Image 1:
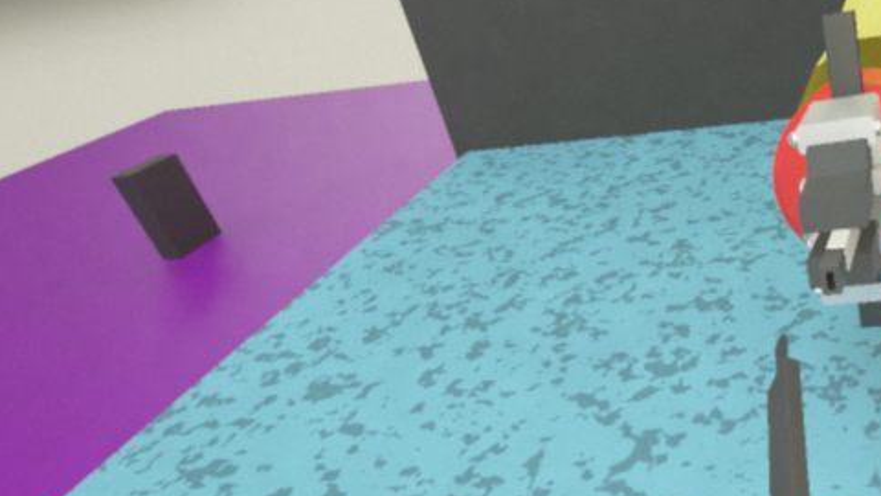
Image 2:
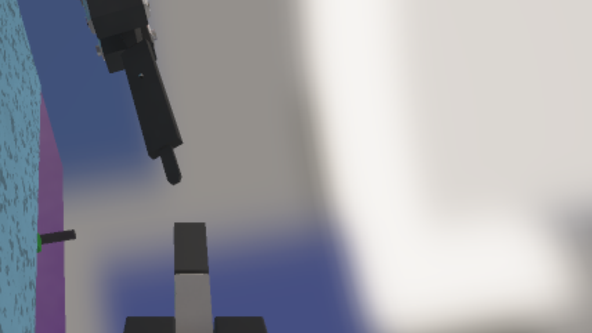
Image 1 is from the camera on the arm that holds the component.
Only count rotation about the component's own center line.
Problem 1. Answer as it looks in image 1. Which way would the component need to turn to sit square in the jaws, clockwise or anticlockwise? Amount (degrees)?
20° anticlockwise

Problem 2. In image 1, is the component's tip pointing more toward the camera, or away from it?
Away
